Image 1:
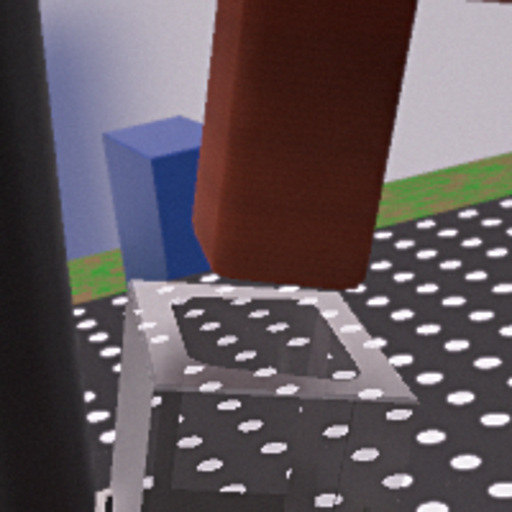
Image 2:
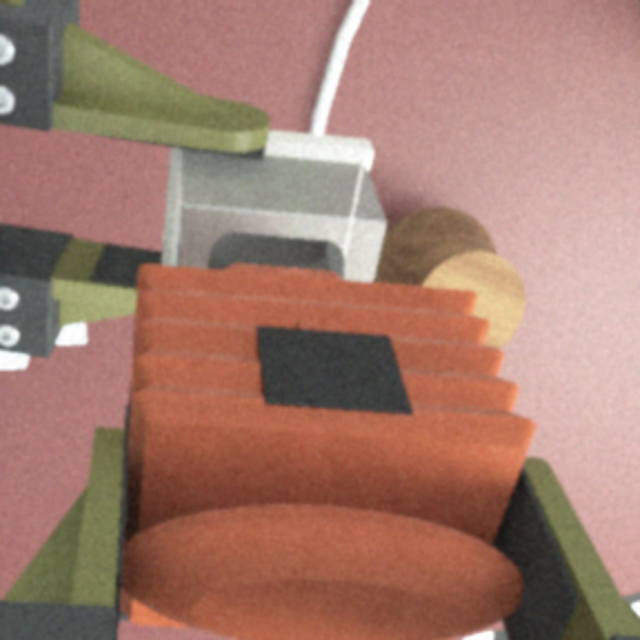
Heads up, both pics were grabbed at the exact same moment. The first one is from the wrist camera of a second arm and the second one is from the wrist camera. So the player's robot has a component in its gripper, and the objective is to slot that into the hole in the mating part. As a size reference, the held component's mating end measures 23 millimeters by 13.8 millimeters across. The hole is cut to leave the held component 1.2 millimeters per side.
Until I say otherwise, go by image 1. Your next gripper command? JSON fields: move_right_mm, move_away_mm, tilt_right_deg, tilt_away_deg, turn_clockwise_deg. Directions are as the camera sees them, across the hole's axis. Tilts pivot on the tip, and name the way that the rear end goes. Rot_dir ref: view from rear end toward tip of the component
{"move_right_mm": 0.0, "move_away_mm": 0.0, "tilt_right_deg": 0, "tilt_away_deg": 0, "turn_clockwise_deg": 0}
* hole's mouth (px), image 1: (258, 332)
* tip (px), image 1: (270, 255)
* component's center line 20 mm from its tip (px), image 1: (303, 26)
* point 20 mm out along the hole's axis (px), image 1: (290, 119)
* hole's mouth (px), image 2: (274, 281)
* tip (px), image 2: (277, 304)
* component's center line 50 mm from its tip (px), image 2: (308, 499)
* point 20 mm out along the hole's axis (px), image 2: (284, 343)
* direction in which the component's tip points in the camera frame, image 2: [-0.02, -0.66, 0.75]
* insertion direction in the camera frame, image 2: [-0.02, -0.66, 0.75]
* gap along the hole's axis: 8 mm
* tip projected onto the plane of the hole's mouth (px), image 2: (274, 281)
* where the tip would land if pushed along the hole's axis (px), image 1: (258, 332)
